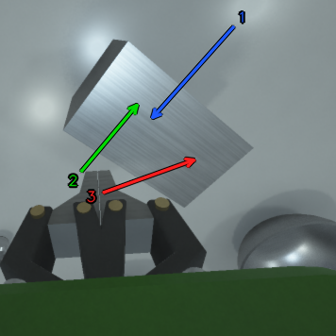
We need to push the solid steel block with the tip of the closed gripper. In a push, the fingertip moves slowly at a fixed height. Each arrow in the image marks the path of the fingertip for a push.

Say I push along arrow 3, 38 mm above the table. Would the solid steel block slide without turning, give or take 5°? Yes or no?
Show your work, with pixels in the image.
The push goes from (103, 192) to (193, 160).
In the image, it goes mostly right.
The center of mass is at (146, 118).
The push's line passes below the center of mass.
Pushing right, below the center of mass, turns it counterclockwise.
Answer: No
